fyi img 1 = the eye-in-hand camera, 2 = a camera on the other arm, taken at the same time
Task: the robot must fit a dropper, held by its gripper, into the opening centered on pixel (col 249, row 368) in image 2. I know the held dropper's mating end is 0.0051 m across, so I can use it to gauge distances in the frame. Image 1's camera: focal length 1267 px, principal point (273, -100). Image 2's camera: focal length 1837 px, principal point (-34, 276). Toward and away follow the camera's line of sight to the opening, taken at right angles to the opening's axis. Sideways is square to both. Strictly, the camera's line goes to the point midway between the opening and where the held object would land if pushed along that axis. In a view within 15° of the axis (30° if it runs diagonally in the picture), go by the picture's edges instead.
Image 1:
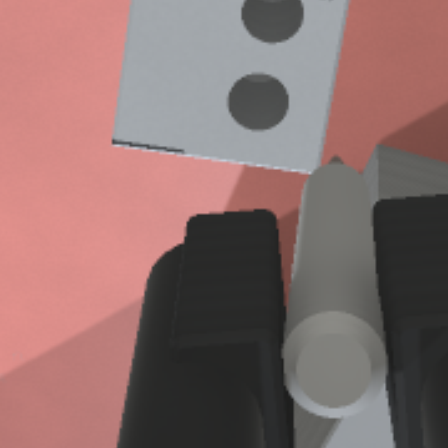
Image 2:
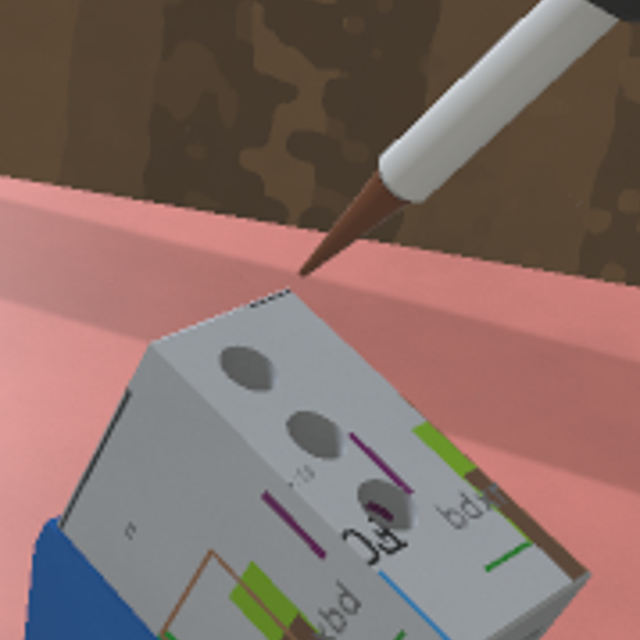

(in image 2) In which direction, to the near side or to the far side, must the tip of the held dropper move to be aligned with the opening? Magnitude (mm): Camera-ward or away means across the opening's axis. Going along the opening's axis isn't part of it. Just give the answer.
9.2 mm to the far side
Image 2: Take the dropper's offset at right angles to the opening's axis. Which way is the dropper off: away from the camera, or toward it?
toward
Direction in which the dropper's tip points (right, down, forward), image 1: [0.05, 0.00, 1.00]
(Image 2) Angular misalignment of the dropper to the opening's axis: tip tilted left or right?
Left
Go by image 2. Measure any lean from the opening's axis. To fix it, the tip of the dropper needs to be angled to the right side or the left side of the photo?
It needs to be angled to the right side.
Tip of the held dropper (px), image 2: (301, 273)
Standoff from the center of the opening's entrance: 22.4 mm
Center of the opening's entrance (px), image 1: (258, 102)
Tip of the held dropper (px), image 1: (336, 160)
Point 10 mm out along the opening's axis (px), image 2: (281, 311)
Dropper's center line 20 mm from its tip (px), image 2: (416, 165)
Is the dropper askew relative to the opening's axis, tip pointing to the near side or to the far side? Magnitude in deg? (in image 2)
0.8° to the far side
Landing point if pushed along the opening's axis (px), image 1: (327, 84)
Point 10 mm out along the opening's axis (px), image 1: (257, 134)
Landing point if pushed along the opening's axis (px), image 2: (226, 408)
